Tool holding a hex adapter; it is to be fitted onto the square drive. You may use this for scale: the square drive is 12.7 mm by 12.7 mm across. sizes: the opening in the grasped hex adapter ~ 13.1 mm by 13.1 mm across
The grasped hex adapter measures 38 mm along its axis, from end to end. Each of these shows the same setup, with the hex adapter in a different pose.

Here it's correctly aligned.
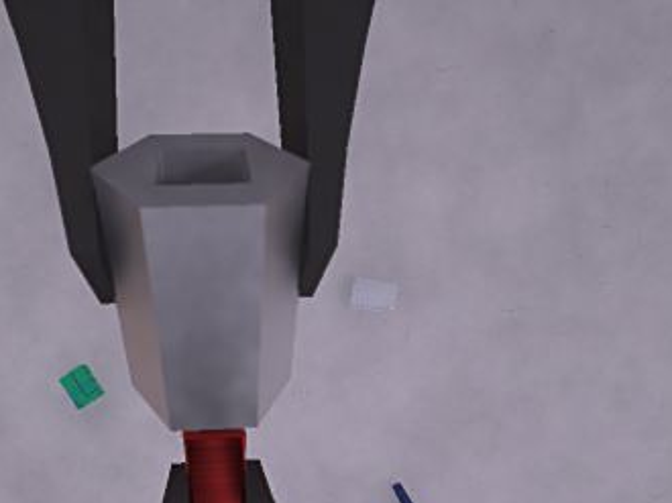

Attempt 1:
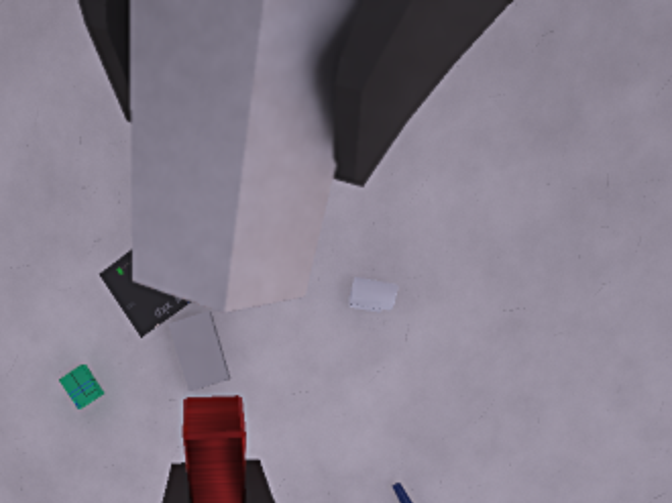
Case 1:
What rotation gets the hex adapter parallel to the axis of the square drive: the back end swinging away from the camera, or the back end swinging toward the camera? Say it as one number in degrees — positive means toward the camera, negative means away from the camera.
5
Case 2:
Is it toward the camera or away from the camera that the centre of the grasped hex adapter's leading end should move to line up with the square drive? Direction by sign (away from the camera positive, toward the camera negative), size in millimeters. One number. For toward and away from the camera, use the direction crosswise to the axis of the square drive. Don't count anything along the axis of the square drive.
-1.5
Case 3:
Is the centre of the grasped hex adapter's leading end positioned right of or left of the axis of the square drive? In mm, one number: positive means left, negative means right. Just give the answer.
-1.8
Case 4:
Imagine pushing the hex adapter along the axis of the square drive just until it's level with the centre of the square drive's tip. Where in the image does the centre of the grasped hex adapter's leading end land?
(222, 408)
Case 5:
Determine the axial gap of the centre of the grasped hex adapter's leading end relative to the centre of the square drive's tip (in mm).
29.9

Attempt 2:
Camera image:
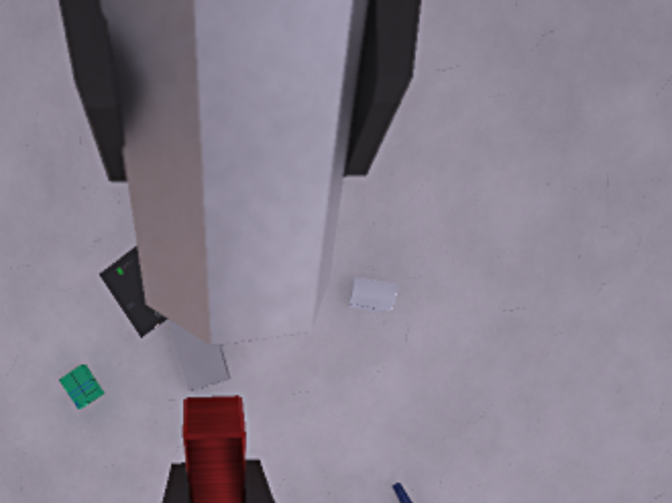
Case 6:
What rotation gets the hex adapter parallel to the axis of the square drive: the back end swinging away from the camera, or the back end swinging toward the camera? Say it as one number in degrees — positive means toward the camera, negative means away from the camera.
0
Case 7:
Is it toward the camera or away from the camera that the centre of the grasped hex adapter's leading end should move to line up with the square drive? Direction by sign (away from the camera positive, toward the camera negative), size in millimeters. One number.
1.7
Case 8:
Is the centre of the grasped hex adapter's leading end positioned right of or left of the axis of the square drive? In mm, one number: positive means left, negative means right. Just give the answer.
-5.4
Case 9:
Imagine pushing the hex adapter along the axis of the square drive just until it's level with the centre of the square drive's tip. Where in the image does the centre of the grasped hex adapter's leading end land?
(239, 418)
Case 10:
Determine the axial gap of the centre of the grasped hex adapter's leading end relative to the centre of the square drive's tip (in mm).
27.4

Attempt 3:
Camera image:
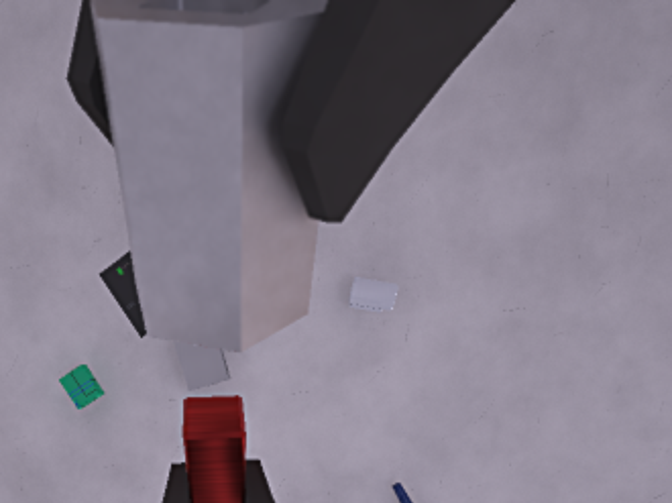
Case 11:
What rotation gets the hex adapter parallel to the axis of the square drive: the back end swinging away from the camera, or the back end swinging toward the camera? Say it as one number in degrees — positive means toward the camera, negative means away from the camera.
0
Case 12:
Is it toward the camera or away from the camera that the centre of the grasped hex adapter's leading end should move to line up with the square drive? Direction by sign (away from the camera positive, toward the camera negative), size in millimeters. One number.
-1.0
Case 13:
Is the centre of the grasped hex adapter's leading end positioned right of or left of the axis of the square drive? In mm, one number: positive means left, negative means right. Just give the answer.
-2.0
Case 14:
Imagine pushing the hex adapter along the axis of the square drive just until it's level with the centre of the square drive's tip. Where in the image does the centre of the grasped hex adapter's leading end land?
(223, 409)
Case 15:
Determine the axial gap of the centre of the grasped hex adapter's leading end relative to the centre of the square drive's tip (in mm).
24.5

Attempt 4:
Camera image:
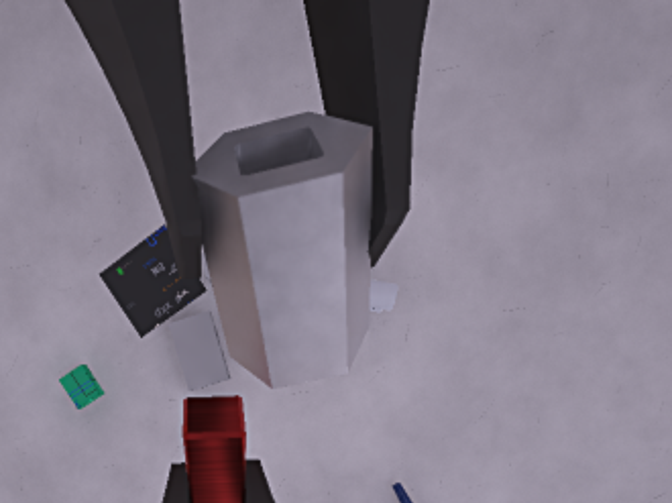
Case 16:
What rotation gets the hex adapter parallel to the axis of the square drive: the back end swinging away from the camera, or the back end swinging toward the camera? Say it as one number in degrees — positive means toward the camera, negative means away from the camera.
-3
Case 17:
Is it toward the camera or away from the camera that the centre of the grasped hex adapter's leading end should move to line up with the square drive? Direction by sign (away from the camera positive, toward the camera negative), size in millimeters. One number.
-17.0
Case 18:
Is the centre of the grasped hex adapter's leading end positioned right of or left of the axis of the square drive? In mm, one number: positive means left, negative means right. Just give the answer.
-17.5
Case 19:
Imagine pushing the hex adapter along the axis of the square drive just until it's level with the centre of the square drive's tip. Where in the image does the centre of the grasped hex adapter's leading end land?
(296, 364)
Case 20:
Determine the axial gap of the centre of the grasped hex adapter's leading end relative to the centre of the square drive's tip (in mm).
5.8

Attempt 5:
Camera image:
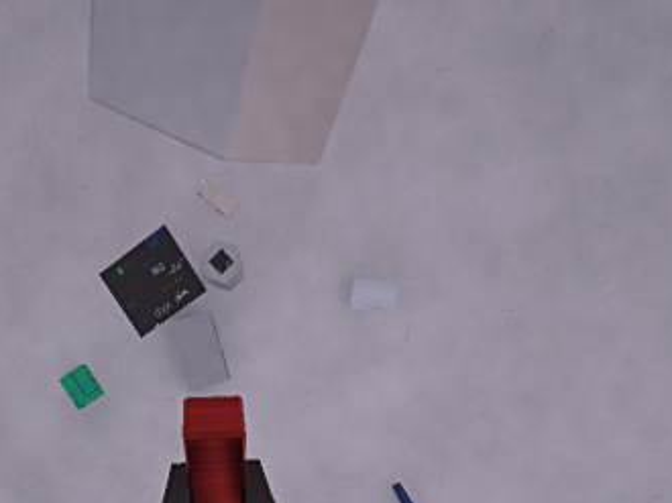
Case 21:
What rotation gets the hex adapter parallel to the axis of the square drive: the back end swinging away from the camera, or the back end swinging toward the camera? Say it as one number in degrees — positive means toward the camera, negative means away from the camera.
1
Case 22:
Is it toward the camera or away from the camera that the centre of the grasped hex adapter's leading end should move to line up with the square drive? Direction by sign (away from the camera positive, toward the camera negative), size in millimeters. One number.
5.5
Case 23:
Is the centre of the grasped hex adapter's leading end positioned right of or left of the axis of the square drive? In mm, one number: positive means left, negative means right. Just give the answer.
-0.6
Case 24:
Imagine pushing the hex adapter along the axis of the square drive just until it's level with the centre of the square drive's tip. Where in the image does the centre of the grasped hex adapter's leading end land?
(217, 432)
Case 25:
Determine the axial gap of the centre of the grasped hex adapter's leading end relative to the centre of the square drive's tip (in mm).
53.1

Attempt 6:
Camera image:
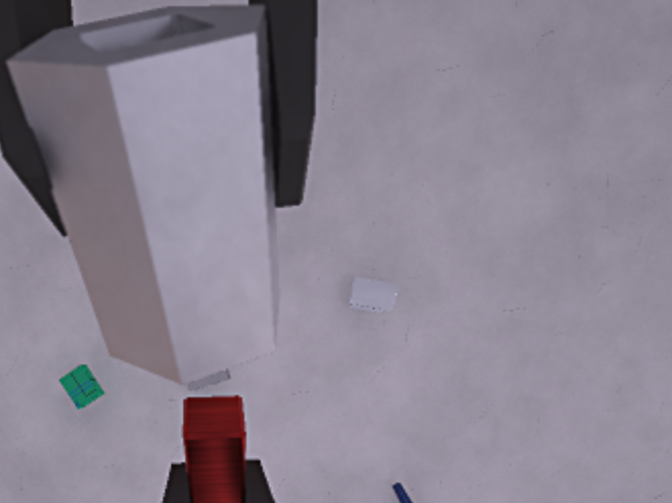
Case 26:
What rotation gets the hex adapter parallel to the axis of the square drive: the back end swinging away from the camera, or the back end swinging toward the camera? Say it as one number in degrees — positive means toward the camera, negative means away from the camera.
1
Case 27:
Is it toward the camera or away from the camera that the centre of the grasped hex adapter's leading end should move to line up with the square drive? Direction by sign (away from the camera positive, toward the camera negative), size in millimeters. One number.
3.9
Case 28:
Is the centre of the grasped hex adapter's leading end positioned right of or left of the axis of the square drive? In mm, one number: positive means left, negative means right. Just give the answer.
1.9
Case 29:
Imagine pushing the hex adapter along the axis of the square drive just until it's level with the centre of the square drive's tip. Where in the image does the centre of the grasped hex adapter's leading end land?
(204, 427)
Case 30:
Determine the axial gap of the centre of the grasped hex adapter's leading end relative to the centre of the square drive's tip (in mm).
22.8

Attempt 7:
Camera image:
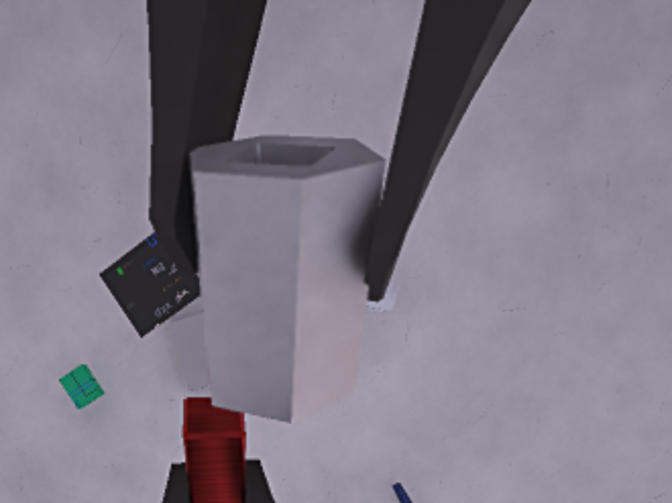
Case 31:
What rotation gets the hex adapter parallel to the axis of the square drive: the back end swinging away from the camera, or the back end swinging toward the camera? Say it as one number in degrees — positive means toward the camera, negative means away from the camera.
7
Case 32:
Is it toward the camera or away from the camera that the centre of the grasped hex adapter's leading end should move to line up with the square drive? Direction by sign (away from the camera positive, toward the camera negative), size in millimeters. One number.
-1.8
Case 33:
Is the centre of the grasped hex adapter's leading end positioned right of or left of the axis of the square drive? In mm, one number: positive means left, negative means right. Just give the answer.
-12.6
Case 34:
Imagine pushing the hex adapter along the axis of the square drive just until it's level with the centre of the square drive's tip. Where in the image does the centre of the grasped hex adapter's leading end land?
(274, 408)
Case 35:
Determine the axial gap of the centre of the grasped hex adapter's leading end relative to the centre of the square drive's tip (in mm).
7.7
